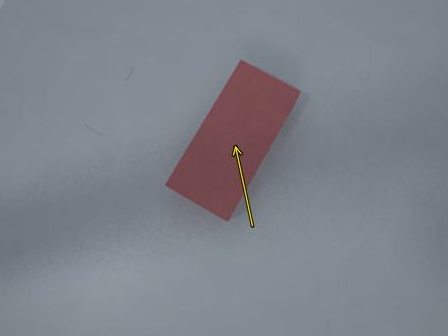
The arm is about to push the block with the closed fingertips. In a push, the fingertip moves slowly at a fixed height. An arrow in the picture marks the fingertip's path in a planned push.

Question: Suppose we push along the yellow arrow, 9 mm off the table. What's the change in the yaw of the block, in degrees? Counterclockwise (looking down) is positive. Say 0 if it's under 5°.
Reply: -23
